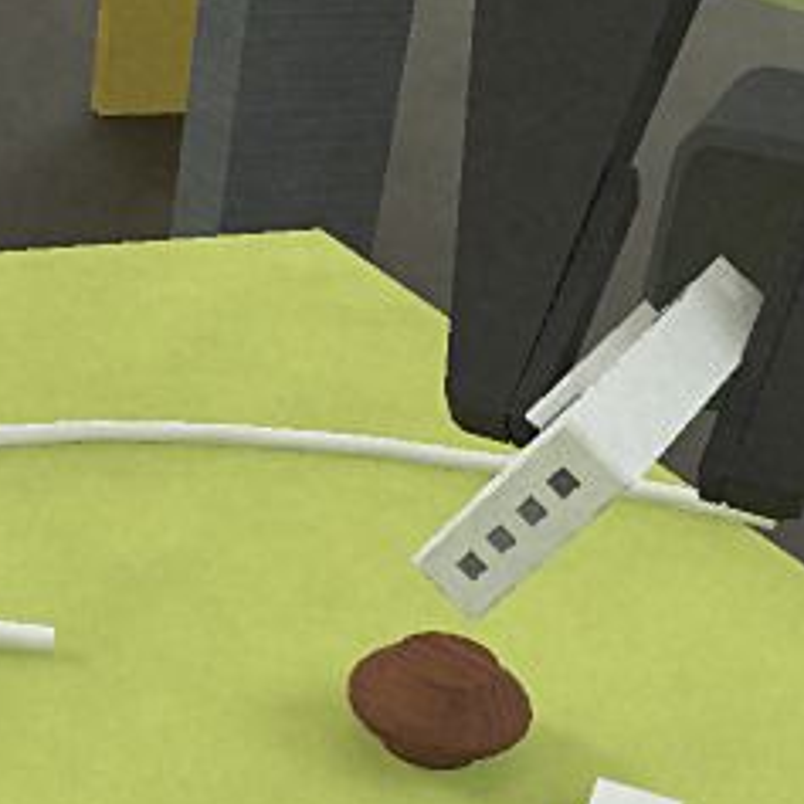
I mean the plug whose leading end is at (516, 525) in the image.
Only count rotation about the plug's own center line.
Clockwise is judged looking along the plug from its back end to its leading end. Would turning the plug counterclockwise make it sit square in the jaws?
no
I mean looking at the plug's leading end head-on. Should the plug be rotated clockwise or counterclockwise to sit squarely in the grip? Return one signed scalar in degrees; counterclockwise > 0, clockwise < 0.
+31
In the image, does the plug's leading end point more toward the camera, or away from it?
toward
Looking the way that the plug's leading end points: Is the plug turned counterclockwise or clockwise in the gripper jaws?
counterclockwise
